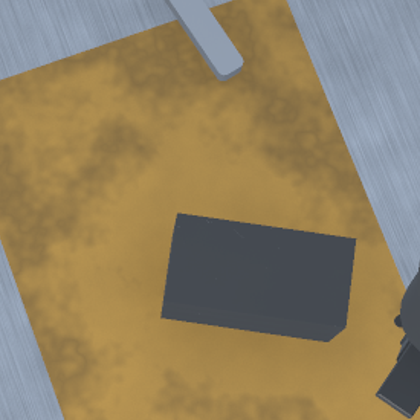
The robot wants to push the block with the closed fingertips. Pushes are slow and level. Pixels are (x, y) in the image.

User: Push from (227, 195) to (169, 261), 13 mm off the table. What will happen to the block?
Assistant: It slides, and turns counterclockwise by about 30° (seen from above).
